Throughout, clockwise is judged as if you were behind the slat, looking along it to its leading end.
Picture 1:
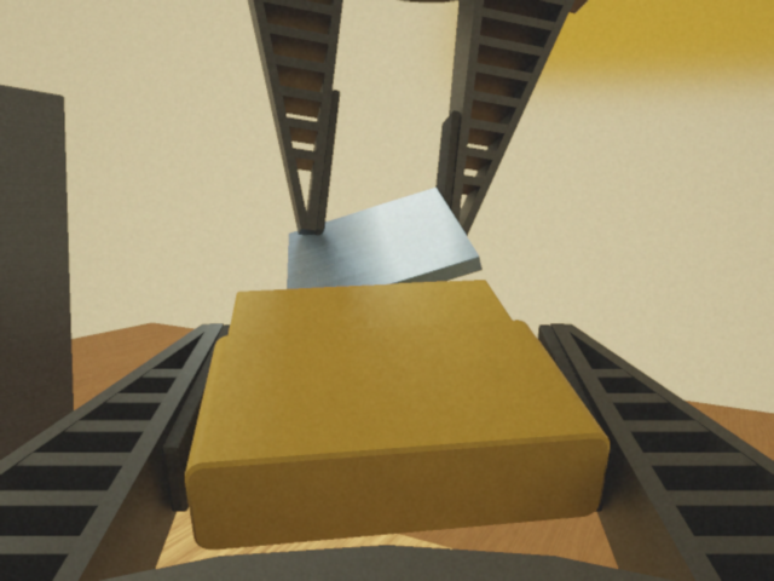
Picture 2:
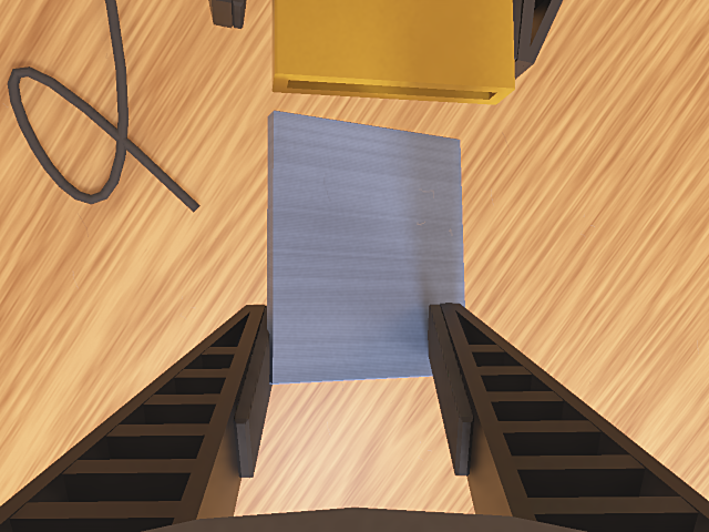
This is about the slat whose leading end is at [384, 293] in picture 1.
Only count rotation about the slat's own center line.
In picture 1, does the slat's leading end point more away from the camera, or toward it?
toward
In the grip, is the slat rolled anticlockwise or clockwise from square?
clockwise
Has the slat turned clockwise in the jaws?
yes
